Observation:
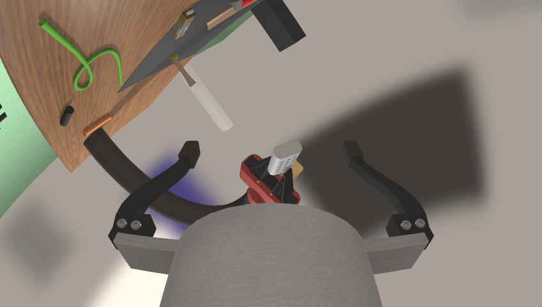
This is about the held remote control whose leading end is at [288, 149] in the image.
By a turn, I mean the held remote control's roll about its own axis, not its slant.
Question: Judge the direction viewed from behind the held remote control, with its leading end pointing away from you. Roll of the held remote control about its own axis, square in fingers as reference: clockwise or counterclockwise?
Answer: counterclockwise
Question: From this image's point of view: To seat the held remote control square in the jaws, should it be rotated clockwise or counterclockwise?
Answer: counterclockwise
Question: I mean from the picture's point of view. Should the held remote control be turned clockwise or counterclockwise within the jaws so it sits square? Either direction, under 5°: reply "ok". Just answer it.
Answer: counterclockwise
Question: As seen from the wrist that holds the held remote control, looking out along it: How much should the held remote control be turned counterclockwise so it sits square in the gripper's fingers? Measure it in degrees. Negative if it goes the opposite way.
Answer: -24
